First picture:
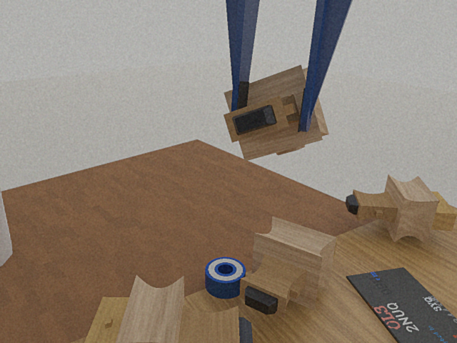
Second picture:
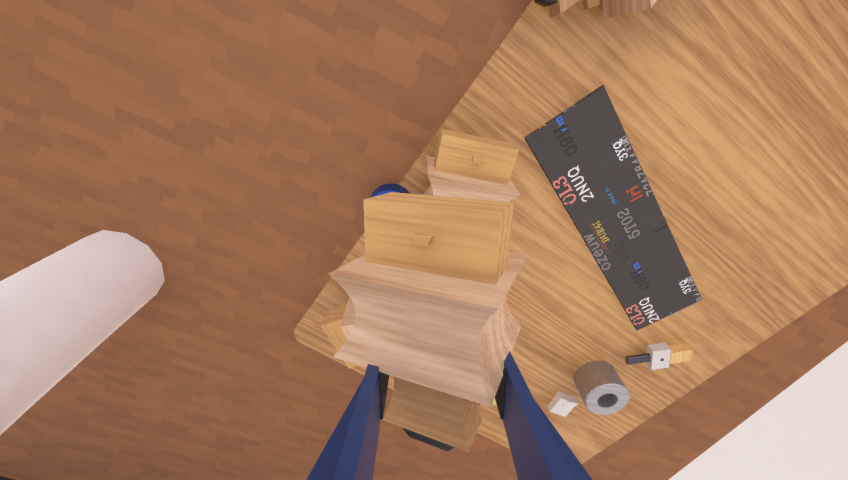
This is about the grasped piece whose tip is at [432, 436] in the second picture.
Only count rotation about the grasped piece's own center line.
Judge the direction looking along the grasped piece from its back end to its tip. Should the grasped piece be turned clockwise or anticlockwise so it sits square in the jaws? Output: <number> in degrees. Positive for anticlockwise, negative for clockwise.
25

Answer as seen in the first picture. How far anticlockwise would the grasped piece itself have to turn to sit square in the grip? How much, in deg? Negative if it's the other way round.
-25

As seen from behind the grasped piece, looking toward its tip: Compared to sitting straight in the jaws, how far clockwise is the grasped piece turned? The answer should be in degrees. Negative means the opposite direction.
25

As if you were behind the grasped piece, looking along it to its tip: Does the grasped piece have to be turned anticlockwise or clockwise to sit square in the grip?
Anticlockwise
